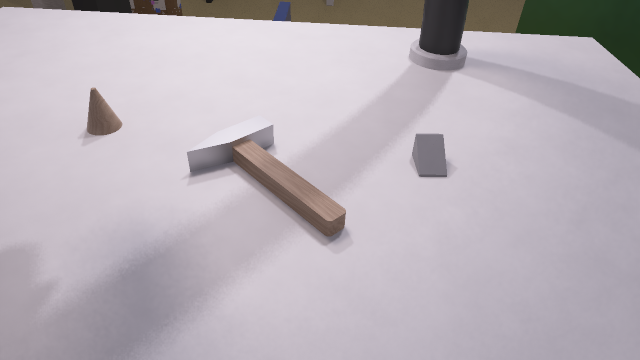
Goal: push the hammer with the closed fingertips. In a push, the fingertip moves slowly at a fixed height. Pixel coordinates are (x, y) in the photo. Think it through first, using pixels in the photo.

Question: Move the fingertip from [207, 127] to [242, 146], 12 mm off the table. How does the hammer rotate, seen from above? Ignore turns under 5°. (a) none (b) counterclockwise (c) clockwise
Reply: Center of mass: [241, 145]
The line of the push goes through the center of mass.
That leaves almost no lever to turn it.
Answer: a
